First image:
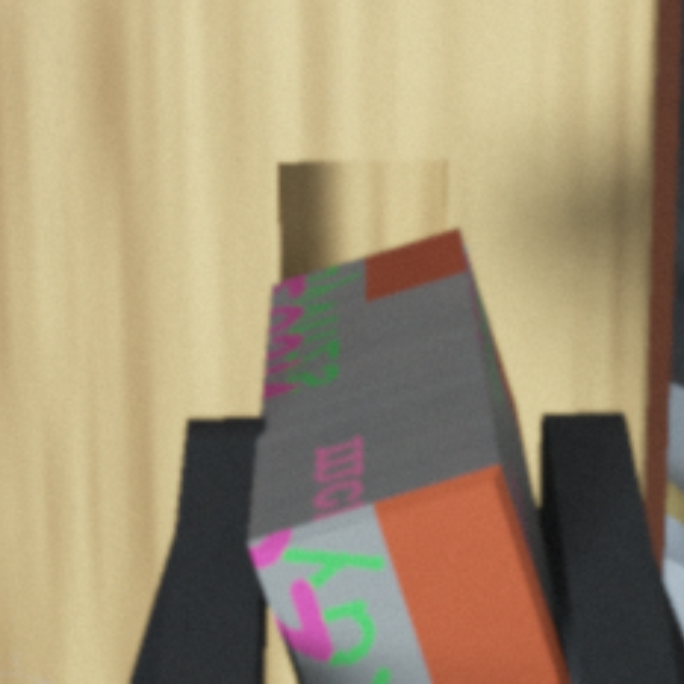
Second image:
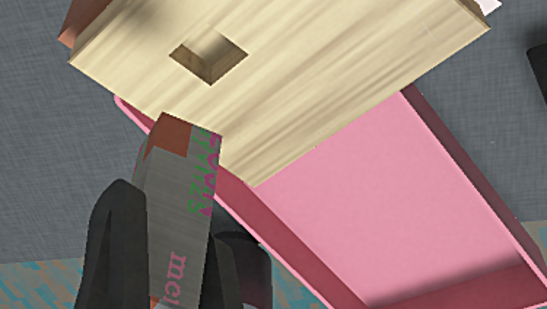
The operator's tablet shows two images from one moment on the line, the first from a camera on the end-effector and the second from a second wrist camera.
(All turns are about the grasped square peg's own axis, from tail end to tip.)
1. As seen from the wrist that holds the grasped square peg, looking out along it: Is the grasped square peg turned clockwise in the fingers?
No
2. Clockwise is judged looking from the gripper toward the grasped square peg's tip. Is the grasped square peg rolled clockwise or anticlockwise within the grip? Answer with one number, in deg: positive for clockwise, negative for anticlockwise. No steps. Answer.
-17
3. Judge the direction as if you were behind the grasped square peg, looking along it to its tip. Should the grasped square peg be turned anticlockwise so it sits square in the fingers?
No
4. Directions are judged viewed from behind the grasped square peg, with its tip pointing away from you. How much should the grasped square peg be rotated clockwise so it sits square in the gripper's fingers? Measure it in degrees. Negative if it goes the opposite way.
17
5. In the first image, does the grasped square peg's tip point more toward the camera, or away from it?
Away
